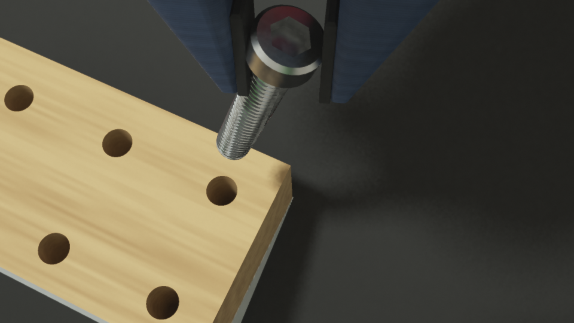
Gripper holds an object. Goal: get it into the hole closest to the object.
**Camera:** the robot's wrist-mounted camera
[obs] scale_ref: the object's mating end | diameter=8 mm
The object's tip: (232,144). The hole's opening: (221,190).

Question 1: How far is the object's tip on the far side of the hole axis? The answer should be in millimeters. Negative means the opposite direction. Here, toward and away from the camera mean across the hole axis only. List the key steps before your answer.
Tip at (232,144), hole at (221,190)
Gap along the axis ≈ 27.4 mm
Pushed straight in, it lands at (243,181)
Its miss has a component of 1.5 px away from the camera
Scale that way ≈ 3.61 px/mm
Offset = 1.5 / 3.61 = 0.4 mm
Answer: 0.4

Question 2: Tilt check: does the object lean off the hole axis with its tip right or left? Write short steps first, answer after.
Tip at (232,144)
30 mm back along its center line: (264,85)
If it were straight, that would be at (215,82)
The difference has a component of 45.8 px right
At about 5.61 px/mm, that's 45.8 / 5.61 = 8.2 mm
Its back end leans asin(8.2 / 30) = 16° that way, so its tip points left
Answer: left

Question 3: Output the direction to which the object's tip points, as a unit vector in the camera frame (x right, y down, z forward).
[-0.27, 0.33, 0.91]

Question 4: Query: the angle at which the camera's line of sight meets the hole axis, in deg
18 degrees

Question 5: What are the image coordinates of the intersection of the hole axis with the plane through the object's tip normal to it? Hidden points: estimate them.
(207,154)
